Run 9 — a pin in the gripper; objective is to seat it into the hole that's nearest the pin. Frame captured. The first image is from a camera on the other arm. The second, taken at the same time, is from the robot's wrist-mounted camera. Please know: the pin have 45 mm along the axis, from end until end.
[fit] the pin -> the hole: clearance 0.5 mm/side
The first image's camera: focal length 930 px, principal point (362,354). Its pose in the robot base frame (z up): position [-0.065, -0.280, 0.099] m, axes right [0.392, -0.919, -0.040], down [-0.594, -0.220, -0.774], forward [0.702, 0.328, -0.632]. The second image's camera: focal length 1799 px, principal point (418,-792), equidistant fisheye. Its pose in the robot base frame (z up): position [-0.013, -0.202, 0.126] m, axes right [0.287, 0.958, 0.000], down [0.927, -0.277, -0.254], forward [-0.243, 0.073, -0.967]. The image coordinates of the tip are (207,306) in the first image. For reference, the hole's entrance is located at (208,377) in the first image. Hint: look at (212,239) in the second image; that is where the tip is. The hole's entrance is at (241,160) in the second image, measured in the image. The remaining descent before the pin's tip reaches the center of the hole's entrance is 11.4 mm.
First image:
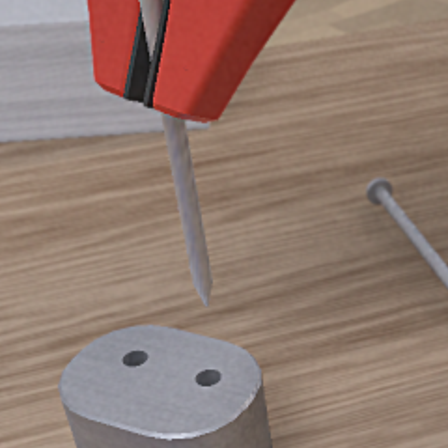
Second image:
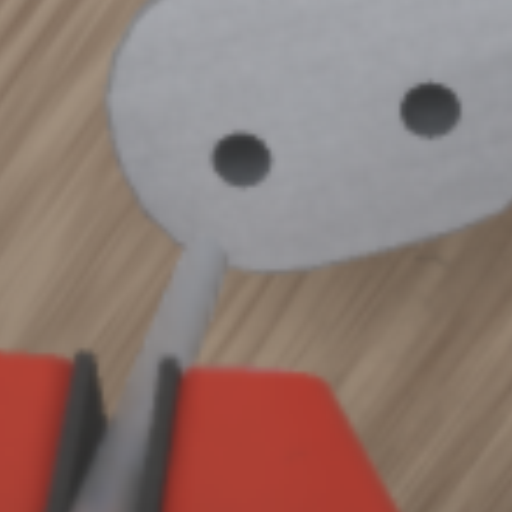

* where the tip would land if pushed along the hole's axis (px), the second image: (233,183)
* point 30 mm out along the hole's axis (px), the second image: (178,329)
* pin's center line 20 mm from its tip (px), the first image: (181,166)
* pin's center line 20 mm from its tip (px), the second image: (163,370)
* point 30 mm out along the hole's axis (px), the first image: (170,181)
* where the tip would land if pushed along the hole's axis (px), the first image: (219,373)
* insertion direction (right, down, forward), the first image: [0.04, 0.77, 0.63]

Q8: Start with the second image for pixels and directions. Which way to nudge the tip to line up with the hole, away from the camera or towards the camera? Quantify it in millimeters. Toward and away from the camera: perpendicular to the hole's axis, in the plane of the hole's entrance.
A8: 1.6 mm towards

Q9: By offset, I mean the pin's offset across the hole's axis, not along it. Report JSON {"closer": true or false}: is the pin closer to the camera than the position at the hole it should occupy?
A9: {"closer": false}
